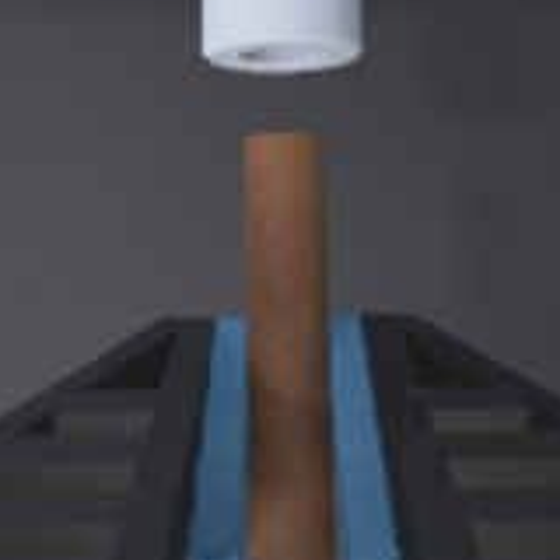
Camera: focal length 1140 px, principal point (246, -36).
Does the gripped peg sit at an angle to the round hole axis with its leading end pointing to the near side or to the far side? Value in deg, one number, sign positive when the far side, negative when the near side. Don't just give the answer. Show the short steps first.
Leading end at (283, 138)
20 mm back along its center line: (290, 440)
If it were straight, that would be at (290, 440)
The difference has a component of 0.0 px to the far side
At about 1.8 px/mm, that's 0.0 / 1.8 = 0.0 mm
Its tail end leans asin(0.0 / 20) = 0° that way
Answer: 0

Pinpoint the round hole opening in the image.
(282, 57)

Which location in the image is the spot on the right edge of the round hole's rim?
(326, 56)

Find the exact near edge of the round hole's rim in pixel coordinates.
(282, 48)

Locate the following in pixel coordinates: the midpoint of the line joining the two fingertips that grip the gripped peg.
(288, 354)

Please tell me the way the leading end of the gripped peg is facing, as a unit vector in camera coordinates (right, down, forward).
[-0.01, -0.96, 0.28]

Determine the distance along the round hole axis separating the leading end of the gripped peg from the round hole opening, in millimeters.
5.8

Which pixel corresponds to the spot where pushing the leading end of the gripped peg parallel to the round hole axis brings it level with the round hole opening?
(282, 58)

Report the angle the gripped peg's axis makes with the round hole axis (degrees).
0
